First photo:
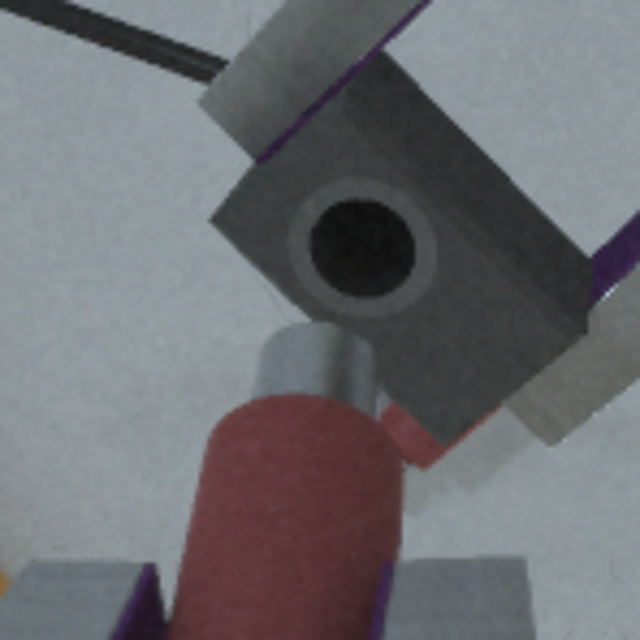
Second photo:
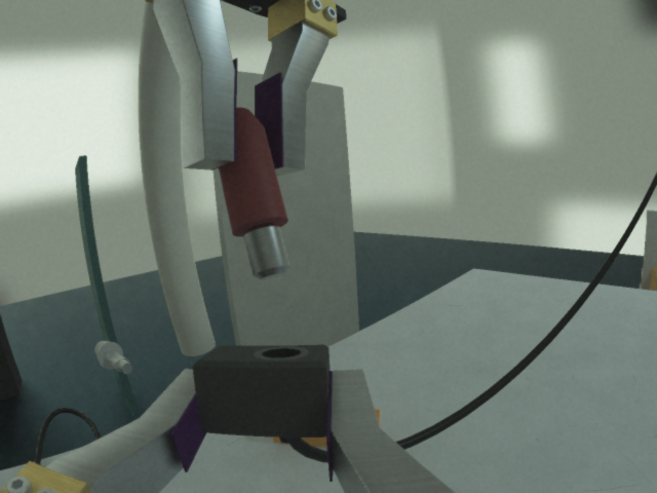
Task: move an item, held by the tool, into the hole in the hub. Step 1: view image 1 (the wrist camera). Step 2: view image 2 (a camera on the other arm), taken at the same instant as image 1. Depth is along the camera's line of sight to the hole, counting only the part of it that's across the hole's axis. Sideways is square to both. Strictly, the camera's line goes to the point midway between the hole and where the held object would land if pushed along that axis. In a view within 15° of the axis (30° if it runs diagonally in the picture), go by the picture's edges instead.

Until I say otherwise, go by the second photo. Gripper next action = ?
Swing the item's tail end 12.3 degrees to the right and 7.9 degrees nearer to the camera, pivoting on its tip. Move the item 0.1 cm to the right and 0.1 cm nearer to the camera. Then guide it straight in.
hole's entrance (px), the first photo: [362, 249]
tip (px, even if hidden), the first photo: [320, 356]
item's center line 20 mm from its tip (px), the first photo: [297, 521]
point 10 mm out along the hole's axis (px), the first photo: [343, 289]
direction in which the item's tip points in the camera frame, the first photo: [-0.03, -0.45, 0.89]
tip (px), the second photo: [273, 276]
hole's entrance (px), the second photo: [281, 353]
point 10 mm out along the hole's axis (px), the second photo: [279, 316]
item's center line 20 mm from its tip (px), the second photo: [255, 207]
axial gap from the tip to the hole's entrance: 2.1 cm
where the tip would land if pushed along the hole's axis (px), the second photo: [277, 352]
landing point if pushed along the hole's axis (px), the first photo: [362, 265]
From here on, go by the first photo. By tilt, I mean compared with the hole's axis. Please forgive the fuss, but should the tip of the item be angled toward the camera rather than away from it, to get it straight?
No
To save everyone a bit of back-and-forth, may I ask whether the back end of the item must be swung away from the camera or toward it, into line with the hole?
Toward
